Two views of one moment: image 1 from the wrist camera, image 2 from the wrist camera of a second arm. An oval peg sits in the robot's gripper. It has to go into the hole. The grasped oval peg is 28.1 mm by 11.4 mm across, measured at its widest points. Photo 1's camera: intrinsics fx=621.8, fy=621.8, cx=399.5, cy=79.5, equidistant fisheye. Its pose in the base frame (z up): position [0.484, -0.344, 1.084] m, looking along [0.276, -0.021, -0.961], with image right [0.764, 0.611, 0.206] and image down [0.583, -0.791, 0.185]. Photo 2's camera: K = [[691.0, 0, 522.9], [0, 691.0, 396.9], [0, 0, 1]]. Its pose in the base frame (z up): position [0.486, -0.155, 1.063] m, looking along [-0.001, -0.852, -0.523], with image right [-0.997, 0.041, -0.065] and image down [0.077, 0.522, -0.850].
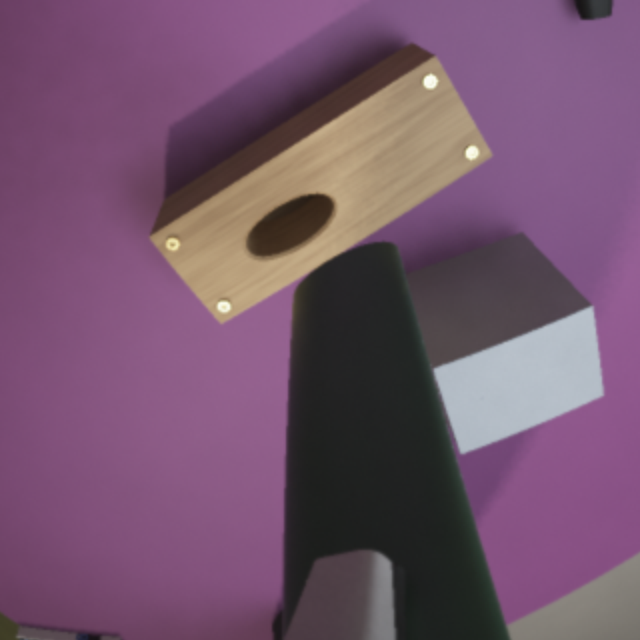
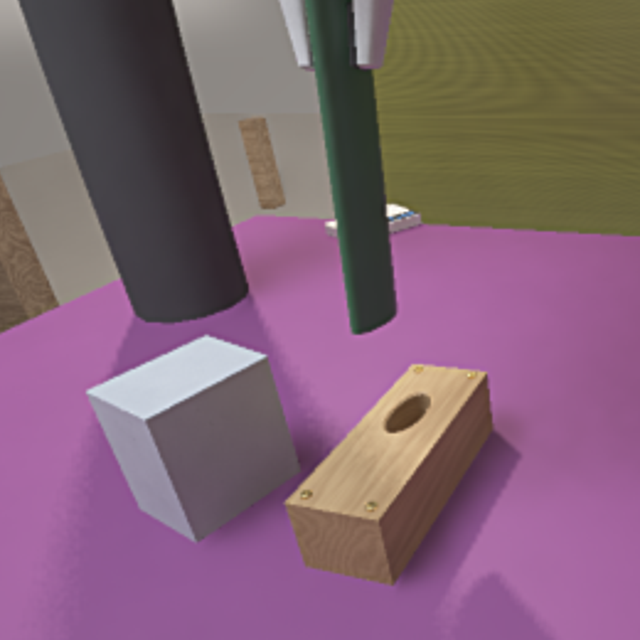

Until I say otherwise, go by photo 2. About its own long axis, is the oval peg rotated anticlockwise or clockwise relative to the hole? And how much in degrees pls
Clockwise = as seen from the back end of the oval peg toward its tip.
1 degree clockwise
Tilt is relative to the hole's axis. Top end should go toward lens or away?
toward
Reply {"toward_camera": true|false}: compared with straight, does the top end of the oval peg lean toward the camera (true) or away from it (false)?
{"toward_camera": false}
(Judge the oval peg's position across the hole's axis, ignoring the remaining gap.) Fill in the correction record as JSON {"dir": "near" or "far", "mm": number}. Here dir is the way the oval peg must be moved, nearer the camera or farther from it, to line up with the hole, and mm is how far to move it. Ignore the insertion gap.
{"dir": "far", "mm": 13}
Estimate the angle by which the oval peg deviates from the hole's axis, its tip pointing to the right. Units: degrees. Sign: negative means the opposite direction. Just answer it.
-4
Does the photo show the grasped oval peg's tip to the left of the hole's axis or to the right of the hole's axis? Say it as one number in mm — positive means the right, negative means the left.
-6
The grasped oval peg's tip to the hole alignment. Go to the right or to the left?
right
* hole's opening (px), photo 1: x=289, y=226
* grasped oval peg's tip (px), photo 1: x=345, y=275
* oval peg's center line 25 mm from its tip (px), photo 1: x=350, y=337
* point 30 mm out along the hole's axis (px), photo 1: x=294, y=273
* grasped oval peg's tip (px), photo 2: x=375, y=320
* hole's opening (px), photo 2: x=408, y=411
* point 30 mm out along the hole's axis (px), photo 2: x=397, y=348
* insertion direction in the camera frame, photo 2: [0.07, 0.85, 0.52]
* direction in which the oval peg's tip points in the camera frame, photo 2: [0.01, 0.88, 0.47]
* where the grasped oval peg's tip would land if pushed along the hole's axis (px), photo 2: x=396, y=430
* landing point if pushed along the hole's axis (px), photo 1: x=325, y=198
